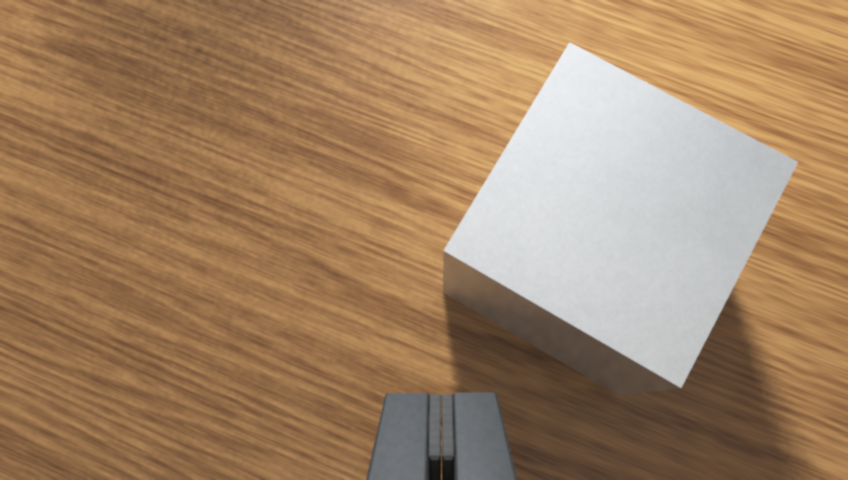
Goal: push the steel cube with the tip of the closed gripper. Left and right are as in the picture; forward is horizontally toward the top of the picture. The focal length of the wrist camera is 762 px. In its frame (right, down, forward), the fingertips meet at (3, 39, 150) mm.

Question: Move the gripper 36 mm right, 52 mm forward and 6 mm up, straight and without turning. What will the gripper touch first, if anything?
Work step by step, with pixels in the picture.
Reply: Path of the gripper's tip: (441, 439) to (618, 174)
Height above the table: 48 mm to 54 mm
After 24 mm, a finger hits the steel cube at (563, 319).
Answer: The steel cube
